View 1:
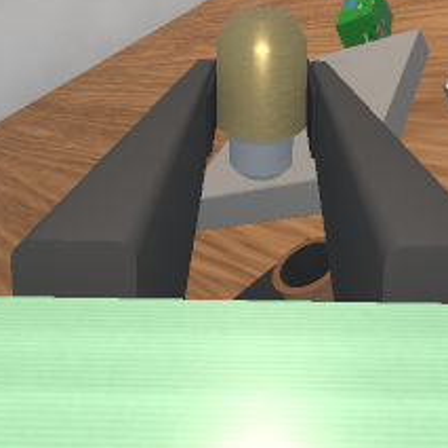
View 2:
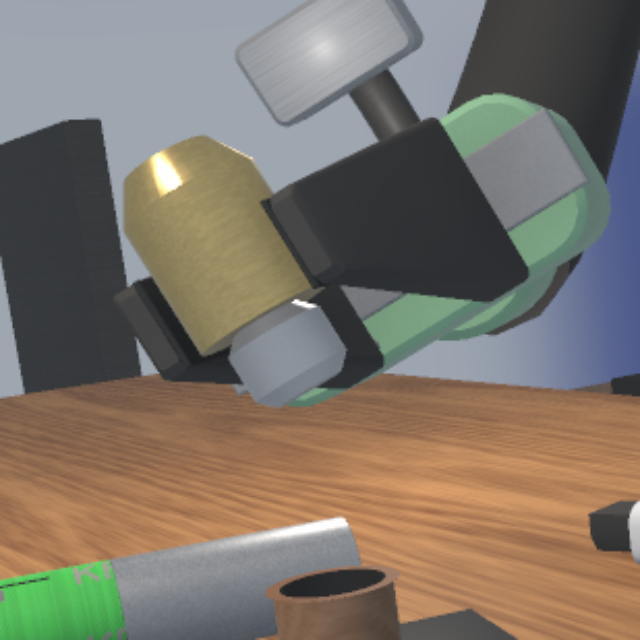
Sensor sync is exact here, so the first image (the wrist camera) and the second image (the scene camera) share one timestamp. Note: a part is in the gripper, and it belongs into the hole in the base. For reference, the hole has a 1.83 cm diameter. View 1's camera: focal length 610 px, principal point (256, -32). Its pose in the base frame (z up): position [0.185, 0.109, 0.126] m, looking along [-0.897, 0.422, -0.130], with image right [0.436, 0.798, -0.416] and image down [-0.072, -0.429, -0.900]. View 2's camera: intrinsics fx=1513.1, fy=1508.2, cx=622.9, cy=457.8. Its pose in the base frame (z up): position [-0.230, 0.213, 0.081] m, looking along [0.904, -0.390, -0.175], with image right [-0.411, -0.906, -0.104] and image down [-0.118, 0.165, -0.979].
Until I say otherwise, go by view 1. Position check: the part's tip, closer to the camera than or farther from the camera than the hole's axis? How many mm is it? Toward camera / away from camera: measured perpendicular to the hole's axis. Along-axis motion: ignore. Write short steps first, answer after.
View 1: bottom at (260, 169), hole at (308, 263)
View 2: bottom at (309, 389), hole at (332, 583)
Let g be the gap along the axis, d the offset away from view 1's camera, and s the offset to the right in view 1
s ≈ -0.5 mm
In view 1 it looks 26.8 mm out along the axis: 0.84 g + 0.54 d = 26.8
In view 2 it looks 33.4 mm out along the axis: 0.97 g - 0.23 d + 0.02 s = 33.4
Solving: g = 33.8 mm, d = -2.9 mm
Final answer: closer, 2.9 mm

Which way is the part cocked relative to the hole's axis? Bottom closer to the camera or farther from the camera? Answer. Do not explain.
farther

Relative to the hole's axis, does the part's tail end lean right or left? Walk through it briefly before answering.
Bottom at (260, 169)
30 mm back along its center line: (261, 66)
If it were straight, that would be at (215, 75)
The difference has a component of 45.3 px right
At about 3.66 px/mm, that's 45.3 / 3.66 = 12.4 mm
Its tail end leans asin(12.4 / 30) = 24° that way, so its bottom points left
Final answer: right
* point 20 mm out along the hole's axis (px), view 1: (280, 205)
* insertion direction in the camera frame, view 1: [0.42, 0.90, 0.13]
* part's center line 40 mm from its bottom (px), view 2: (182, 186)
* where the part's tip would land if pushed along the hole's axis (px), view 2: (336, 578)
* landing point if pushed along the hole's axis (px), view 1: (309, 270)

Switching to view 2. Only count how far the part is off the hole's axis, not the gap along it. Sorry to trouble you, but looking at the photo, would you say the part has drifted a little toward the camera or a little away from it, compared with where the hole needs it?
away

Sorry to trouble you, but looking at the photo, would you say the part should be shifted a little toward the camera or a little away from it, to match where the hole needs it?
toward
